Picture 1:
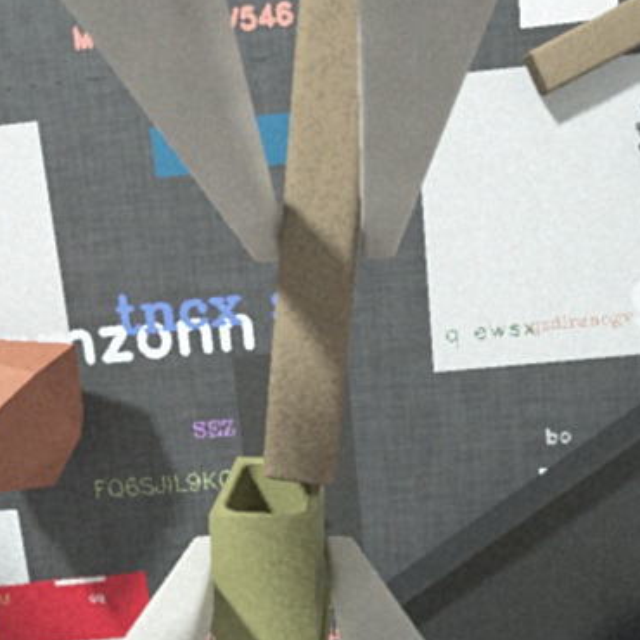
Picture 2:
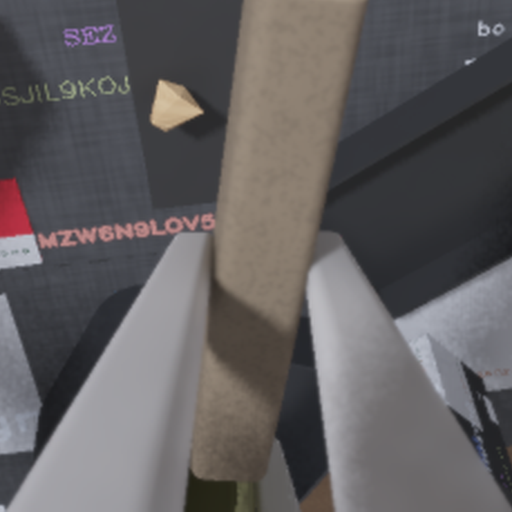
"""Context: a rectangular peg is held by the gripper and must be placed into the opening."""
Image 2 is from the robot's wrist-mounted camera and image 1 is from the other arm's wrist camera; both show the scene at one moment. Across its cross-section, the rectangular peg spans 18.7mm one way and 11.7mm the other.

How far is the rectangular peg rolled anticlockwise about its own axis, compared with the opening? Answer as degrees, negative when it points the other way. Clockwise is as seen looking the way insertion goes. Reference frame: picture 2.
1

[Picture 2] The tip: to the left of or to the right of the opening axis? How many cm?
0.50 cm right

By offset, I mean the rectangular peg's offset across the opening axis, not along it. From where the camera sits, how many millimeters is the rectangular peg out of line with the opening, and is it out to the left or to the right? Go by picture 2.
5.0 mm, to the right

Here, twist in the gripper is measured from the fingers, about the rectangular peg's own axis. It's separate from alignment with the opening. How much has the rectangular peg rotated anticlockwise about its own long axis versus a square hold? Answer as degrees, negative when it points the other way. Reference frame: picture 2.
1

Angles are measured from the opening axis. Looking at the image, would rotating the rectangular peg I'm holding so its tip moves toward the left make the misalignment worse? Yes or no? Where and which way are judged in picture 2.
Yes

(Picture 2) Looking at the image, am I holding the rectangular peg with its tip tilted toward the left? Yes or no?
Yes

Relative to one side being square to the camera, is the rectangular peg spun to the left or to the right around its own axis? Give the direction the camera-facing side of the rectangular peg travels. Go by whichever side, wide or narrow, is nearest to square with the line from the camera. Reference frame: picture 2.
right
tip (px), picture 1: (302, 461)
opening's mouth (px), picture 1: (272, 484)
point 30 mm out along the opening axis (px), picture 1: (268, 307)
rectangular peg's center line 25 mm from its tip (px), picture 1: (314, 317)
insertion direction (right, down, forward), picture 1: [0.02, 0.99, 0.13]
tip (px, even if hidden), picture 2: (229, 419)
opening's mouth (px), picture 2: (198, 449)
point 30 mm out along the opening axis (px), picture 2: (195, 326)
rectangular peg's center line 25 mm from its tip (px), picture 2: (246, 317)
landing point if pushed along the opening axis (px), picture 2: (229, 431)
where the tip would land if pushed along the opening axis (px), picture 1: (302, 478)
